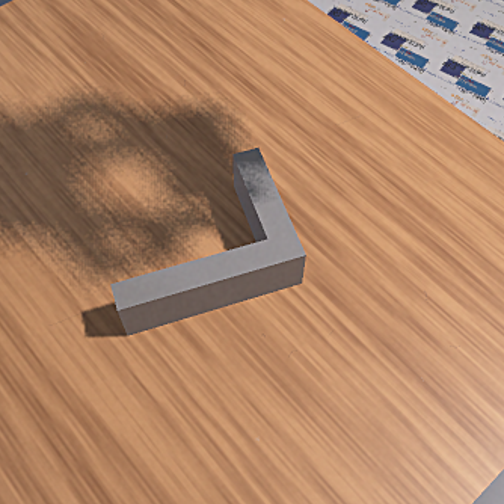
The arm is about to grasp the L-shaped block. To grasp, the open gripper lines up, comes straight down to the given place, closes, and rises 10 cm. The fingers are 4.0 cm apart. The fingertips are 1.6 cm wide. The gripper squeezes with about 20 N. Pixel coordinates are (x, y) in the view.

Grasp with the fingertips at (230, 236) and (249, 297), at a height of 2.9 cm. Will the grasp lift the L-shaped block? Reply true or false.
true
